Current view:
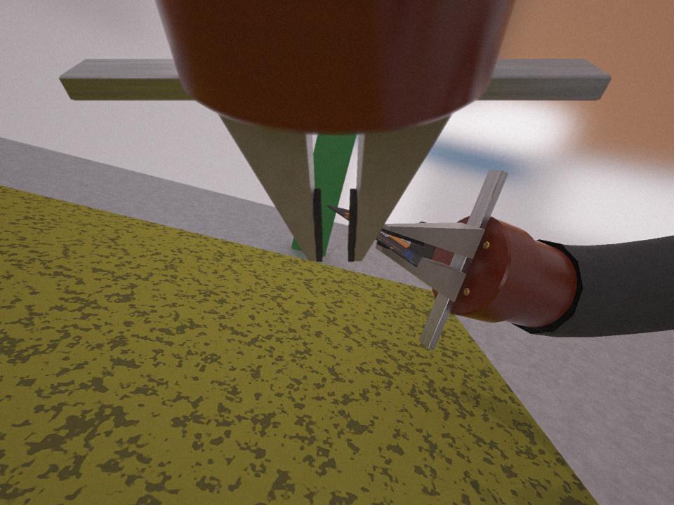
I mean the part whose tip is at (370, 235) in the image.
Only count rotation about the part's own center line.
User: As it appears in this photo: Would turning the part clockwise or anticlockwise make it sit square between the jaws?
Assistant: Anticlockwise
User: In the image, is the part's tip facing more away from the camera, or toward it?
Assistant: Toward
